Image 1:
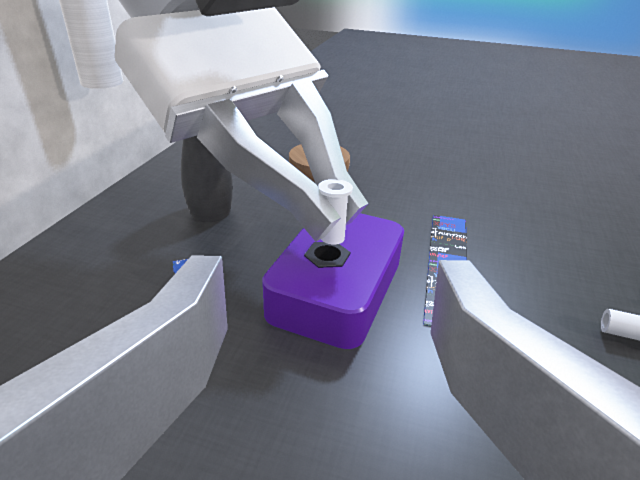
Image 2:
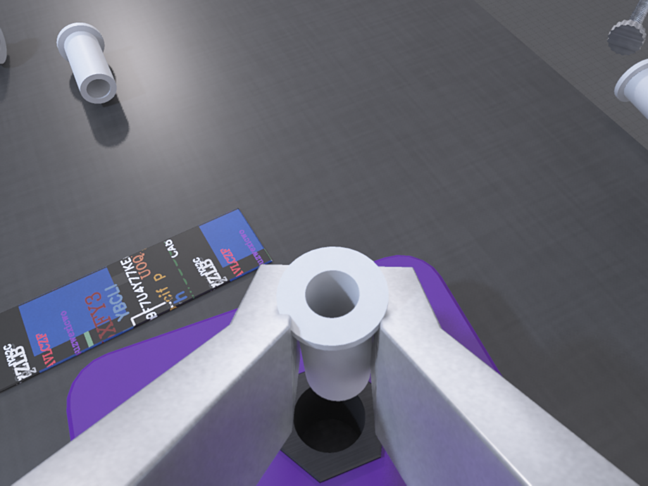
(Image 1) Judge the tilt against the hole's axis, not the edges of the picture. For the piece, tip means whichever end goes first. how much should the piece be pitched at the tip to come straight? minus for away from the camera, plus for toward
-2.4°

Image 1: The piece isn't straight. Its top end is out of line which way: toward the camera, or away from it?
away

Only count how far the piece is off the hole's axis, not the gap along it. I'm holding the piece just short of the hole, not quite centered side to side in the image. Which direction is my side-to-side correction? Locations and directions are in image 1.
Leftward.

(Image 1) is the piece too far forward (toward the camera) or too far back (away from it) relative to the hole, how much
too far forward, 5 mm

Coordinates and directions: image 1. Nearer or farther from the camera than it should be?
nearer

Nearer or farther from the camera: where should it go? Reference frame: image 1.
farther
